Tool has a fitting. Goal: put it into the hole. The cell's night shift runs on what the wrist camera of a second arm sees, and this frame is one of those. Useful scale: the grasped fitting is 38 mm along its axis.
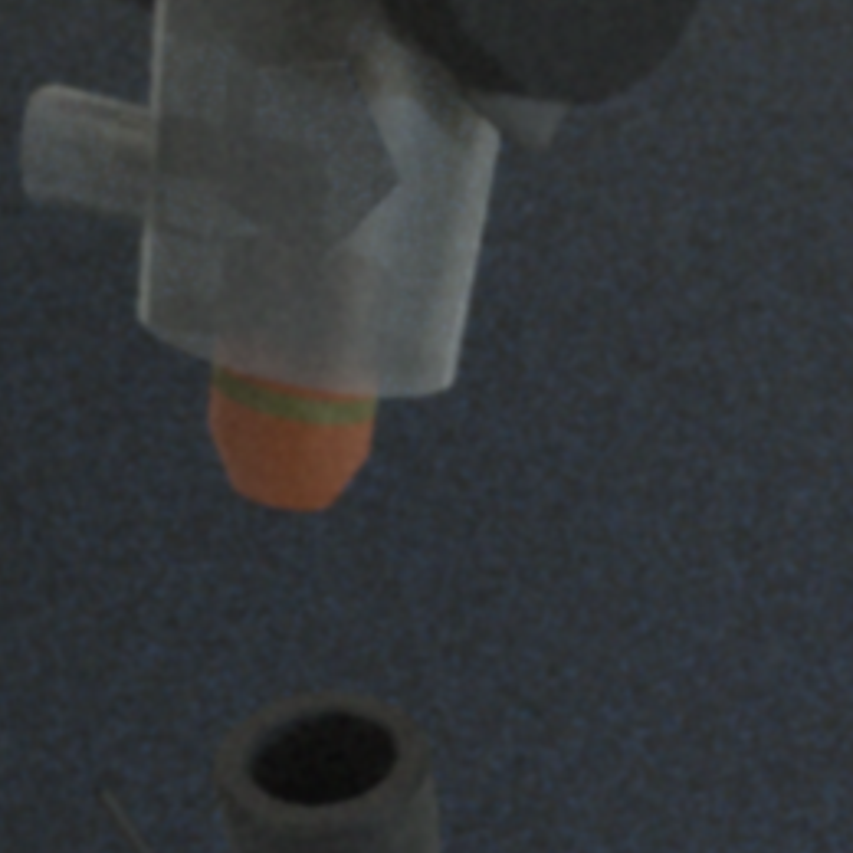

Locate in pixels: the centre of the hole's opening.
[321, 753]

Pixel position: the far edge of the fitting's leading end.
[278, 471]

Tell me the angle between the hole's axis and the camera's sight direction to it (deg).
50.3°

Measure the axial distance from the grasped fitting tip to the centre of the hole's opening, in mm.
12.2 mm

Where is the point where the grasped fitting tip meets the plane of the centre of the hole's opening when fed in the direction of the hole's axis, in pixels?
[320, 722]

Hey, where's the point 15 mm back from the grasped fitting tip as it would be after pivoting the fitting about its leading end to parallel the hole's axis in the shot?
[216, 70]

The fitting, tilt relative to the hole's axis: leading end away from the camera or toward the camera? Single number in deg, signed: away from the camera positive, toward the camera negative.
-7.7

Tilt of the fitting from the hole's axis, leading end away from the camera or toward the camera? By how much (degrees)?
Toward, 7.7°

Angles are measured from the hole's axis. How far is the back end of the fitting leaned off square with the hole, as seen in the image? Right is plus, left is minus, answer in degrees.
15.4°

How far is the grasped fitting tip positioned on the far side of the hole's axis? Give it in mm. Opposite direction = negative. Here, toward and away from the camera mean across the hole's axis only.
2.2

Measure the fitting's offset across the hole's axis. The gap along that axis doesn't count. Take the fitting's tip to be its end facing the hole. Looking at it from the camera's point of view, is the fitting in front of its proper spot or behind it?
behind
